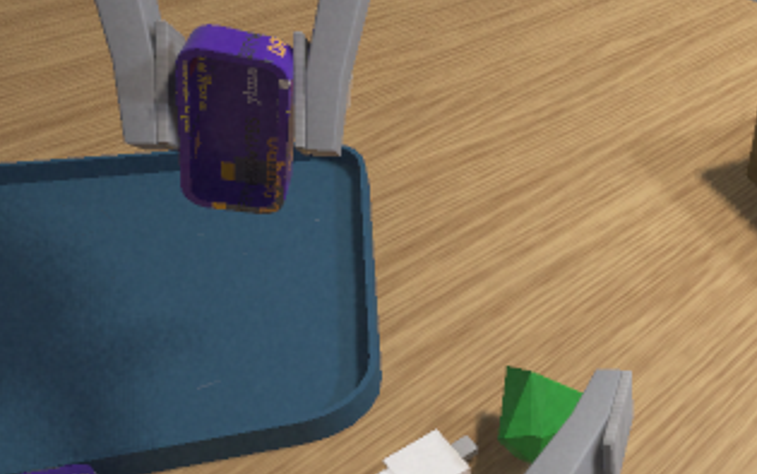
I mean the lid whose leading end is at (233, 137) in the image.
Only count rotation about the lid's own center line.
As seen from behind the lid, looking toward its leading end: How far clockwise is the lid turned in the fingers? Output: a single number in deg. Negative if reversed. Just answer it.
-8

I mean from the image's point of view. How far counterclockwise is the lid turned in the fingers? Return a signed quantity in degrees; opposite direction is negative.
-8

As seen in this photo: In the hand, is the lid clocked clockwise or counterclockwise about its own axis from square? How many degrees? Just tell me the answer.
Clockwise, 8 deg
